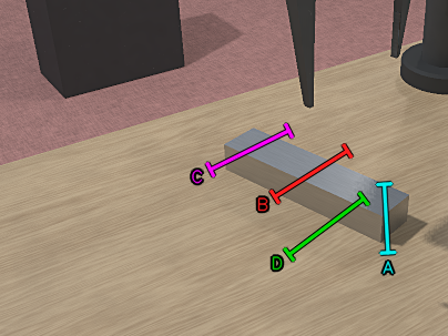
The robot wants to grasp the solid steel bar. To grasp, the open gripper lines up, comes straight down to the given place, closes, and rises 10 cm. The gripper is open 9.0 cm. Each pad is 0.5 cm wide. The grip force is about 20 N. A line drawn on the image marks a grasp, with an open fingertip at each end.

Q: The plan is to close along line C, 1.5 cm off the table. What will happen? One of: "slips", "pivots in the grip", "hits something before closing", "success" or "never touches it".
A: pivots in the grip
